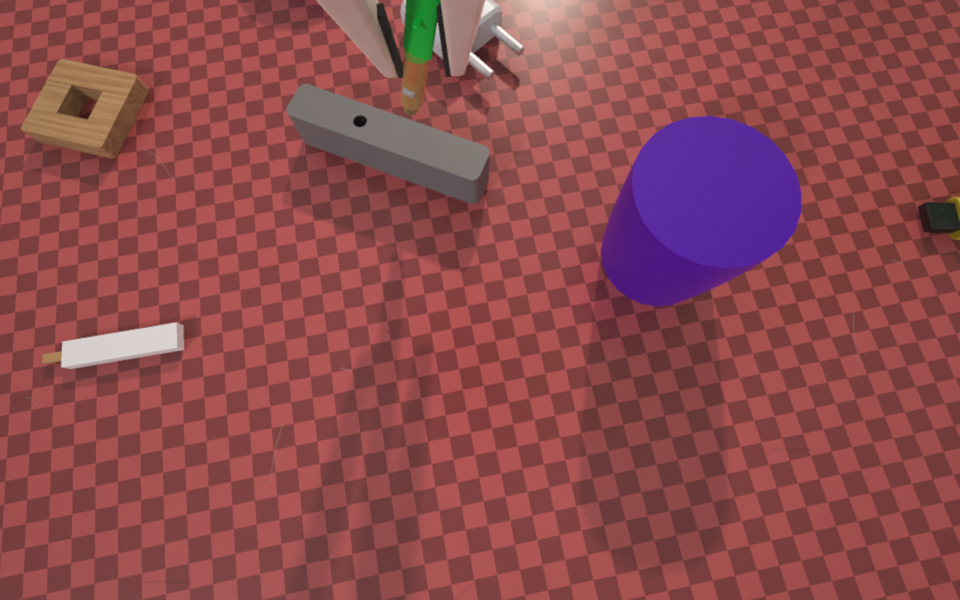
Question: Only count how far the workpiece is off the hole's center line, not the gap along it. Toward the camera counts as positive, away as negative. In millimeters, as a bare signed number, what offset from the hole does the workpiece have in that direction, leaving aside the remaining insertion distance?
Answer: 9.1

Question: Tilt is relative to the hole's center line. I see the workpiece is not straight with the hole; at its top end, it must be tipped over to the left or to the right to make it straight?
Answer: It must be tipped to the left.

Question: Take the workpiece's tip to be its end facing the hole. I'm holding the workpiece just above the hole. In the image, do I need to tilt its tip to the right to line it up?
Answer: Yes

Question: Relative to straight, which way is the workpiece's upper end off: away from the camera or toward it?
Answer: Its upper end is off toward the camera.

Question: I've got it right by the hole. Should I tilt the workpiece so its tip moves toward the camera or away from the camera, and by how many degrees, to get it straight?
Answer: Tip toward the camera, 12°

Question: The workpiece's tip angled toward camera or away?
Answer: away

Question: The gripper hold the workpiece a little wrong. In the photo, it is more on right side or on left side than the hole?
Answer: Right side

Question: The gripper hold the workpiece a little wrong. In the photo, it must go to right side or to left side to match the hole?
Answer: Left side
